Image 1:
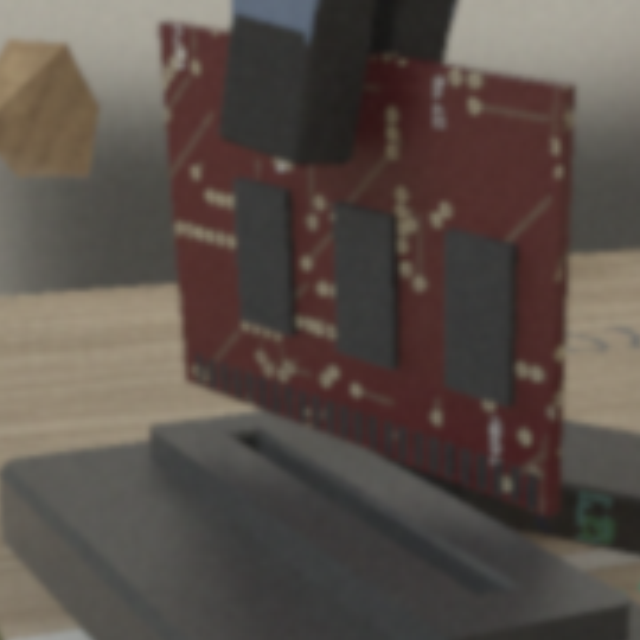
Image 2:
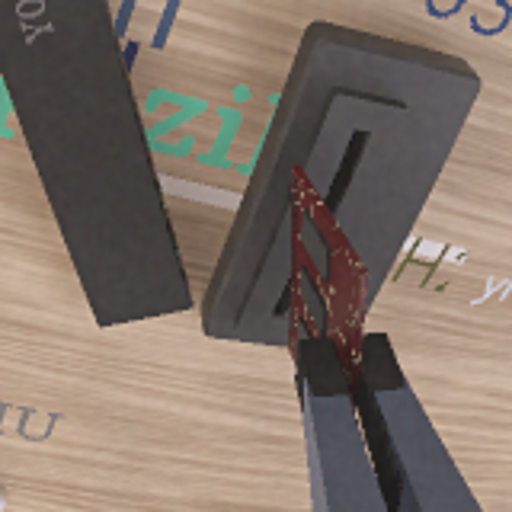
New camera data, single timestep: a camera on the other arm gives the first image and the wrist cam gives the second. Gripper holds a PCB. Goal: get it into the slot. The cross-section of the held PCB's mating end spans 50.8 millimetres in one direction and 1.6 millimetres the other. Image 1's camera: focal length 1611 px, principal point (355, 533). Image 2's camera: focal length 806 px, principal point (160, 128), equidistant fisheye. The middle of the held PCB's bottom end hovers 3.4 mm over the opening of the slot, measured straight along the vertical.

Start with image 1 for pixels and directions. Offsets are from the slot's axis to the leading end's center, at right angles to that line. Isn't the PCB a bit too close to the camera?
No
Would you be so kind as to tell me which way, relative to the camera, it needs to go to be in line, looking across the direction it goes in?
Toward the camera
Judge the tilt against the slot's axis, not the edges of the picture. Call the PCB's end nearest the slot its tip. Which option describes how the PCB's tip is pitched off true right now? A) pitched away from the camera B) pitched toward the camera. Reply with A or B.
A
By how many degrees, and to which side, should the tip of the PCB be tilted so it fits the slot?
2° to the left
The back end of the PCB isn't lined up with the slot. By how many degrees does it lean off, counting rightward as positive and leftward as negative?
-2°
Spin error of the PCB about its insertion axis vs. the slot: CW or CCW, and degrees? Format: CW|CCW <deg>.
CCW 18
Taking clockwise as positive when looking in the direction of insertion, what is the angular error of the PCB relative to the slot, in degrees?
-18°
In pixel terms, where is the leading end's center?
(354, 441)
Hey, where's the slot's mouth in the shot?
(353, 499)
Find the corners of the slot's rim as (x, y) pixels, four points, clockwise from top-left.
(231, 433), (258, 430), (513, 586), (481, 592)
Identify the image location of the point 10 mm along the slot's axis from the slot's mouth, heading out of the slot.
(354, 399)
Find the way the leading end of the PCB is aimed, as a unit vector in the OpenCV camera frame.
[0.02, 0.89, 0.45]
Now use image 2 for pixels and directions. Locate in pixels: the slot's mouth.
(318, 232)
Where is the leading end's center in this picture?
(293, 264)
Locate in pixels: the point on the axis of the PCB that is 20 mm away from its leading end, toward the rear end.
(322, 320)
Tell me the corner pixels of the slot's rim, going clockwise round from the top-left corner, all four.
(355, 131), (368, 134), (284, 317), (272, 315)
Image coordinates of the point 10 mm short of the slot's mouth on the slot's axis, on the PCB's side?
(328, 260)
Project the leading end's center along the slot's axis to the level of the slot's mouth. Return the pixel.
(290, 254)
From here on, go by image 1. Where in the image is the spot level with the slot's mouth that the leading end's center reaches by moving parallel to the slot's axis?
(354, 473)
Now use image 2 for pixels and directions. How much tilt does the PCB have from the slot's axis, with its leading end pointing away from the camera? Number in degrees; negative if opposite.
2
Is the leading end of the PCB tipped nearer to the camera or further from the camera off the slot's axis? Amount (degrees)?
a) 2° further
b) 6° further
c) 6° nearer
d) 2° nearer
a
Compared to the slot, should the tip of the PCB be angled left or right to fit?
Right.
